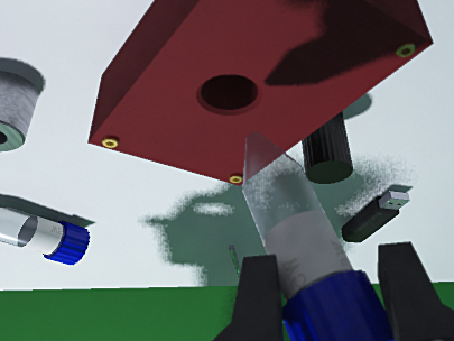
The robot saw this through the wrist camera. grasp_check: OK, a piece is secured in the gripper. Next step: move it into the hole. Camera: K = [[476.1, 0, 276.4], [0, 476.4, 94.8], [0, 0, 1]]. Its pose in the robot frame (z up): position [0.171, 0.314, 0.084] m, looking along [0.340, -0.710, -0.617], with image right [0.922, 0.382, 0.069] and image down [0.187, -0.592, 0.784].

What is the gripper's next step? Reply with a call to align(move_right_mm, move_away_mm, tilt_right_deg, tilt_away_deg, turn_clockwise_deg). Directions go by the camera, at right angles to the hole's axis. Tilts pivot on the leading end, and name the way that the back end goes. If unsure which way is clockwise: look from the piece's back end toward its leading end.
align(-6.3, 0.4, -18, 3, 0)
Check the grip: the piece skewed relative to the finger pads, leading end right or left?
left
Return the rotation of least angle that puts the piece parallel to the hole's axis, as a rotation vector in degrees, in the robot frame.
[9, -16, 0]
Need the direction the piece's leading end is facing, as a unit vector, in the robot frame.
[-0.27, -0.15, -0.95]
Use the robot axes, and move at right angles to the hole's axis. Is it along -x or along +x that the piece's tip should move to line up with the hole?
-x
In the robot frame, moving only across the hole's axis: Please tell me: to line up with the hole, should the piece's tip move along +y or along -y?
-y
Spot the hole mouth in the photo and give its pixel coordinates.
x=229, y=96
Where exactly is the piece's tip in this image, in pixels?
x=253, y=136
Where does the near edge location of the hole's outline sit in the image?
x=228, y=77
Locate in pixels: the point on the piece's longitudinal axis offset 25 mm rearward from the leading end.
x=288, y=214
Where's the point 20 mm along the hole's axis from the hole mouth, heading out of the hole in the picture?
x=230, y=154
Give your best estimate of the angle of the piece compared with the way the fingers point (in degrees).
25.0°
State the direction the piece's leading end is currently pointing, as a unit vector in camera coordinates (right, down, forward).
[-0.37, -0.71, 0.60]
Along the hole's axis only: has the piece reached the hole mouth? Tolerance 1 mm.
no
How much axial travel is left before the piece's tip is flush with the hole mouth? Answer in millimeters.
14.7 mm
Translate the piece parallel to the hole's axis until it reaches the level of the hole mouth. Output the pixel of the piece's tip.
x=251, y=94
